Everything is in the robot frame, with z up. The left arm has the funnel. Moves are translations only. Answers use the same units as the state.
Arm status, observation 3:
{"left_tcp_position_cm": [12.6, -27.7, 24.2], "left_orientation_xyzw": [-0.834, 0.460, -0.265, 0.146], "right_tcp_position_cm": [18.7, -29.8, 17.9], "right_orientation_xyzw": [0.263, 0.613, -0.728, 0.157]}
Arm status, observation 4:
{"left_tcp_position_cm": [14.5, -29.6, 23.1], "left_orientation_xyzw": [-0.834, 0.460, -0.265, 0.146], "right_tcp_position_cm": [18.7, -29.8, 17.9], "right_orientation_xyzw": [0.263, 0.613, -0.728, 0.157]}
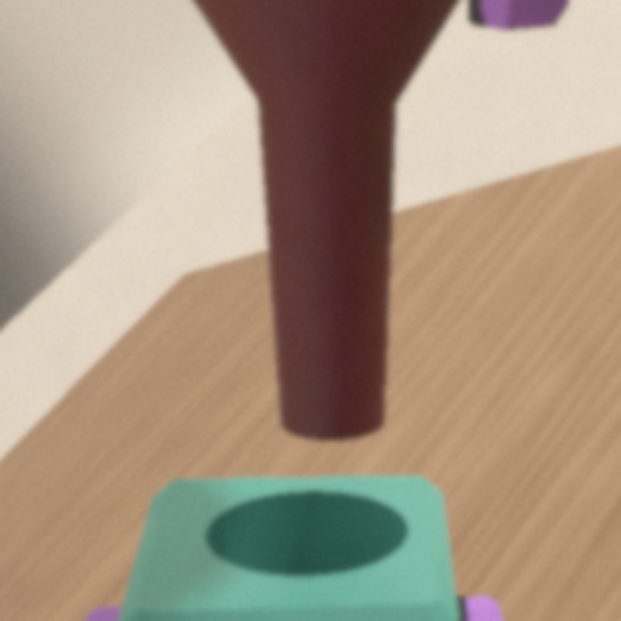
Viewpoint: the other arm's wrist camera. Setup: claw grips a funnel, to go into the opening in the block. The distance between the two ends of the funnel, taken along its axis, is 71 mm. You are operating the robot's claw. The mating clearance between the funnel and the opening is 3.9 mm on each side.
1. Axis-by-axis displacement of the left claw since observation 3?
[1.9, -1.9, -1.1]

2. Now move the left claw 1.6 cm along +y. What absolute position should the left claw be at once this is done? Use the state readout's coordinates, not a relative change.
[14.5, -28.0, 23.1]
